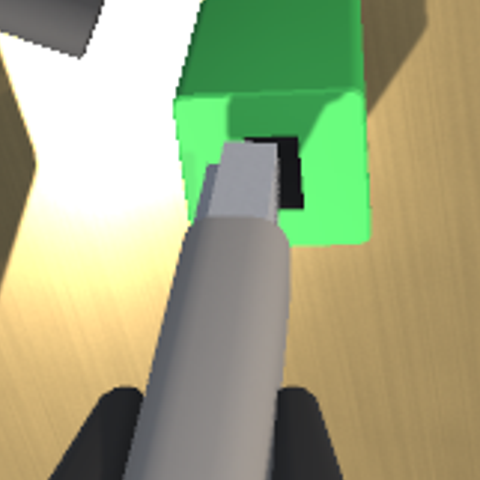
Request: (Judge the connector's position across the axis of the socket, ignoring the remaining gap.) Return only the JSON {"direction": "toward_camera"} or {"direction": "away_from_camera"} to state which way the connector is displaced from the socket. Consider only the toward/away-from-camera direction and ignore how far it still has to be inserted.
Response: {"direction": "toward_camera"}

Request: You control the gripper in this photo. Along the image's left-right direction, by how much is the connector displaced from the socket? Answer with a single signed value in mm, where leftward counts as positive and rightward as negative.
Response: +2.8 mm
